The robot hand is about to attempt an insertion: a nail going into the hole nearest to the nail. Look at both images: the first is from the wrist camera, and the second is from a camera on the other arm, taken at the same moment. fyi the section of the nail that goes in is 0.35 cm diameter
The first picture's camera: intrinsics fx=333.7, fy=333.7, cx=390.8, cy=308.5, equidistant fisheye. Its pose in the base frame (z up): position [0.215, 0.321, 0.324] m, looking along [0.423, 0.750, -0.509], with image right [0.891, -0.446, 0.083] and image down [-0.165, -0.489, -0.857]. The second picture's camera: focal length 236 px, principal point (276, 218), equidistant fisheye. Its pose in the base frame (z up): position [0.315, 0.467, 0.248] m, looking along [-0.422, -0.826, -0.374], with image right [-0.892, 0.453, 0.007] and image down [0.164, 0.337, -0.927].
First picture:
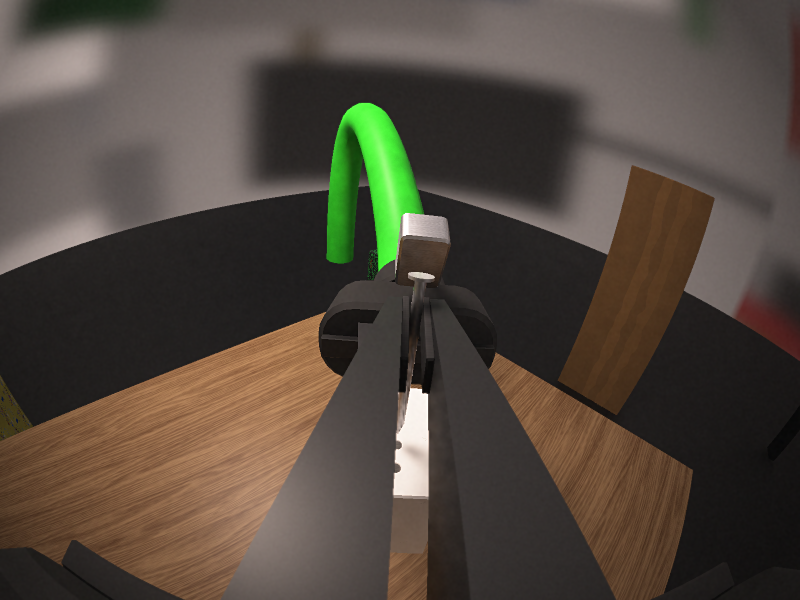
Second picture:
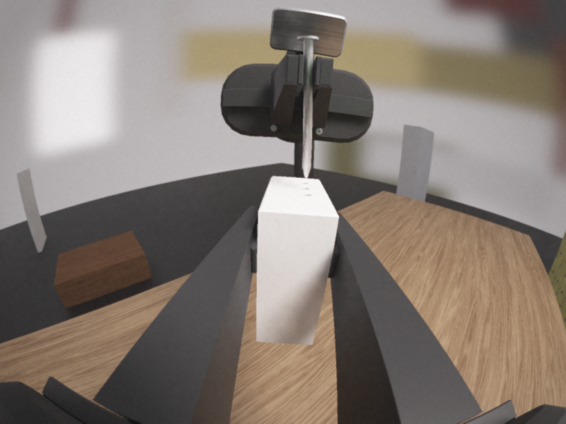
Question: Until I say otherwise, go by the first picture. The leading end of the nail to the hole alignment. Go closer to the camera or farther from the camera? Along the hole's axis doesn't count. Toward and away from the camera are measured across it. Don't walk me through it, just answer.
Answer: Closer
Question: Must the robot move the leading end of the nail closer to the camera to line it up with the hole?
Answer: Yes
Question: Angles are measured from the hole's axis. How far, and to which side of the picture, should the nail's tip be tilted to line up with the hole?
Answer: 4° to the right
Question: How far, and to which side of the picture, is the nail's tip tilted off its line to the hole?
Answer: 4° to the left
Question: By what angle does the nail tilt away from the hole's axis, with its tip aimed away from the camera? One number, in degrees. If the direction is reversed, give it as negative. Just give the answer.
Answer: -12
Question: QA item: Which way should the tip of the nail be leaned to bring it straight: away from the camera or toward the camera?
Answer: The tip should be leaned 12° away from the camera.
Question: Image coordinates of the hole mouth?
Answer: (396, 444)
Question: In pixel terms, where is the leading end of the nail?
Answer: (397, 433)
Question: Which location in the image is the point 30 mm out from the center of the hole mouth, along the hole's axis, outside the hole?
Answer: (401, 388)
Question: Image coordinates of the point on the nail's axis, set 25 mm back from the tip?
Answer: (406, 376)
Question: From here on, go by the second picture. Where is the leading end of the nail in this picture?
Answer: (306, 179)
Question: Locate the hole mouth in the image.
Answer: (304, 188)
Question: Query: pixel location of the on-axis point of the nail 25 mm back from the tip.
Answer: (307, 121)
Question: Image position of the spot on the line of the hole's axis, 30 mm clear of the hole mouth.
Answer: (310, 120)
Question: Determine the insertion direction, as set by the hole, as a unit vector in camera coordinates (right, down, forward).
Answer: [-0.06, 0.93, 0.37]
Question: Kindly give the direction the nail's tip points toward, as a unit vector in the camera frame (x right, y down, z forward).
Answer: [0.02, 0.84, 0.55]
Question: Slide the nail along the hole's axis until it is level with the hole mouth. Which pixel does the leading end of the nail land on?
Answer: (305, 189)
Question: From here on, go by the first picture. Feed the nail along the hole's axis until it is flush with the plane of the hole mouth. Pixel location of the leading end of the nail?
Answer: (397, 440)
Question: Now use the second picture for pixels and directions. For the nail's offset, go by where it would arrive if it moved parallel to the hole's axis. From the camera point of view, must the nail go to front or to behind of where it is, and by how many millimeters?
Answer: To behind, 1.8 mm
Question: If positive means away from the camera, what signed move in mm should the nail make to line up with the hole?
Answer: +1.8 mm
